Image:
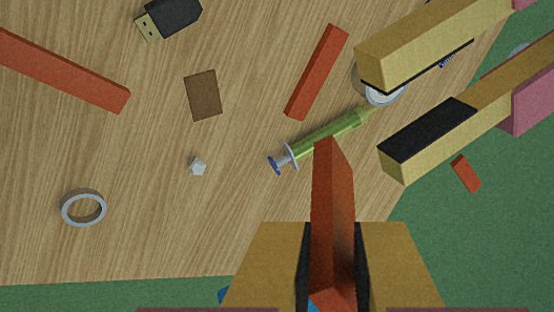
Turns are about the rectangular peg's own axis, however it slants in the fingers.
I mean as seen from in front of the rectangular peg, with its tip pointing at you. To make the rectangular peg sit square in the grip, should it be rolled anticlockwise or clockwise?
anticlockwise

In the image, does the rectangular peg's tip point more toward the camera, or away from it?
away
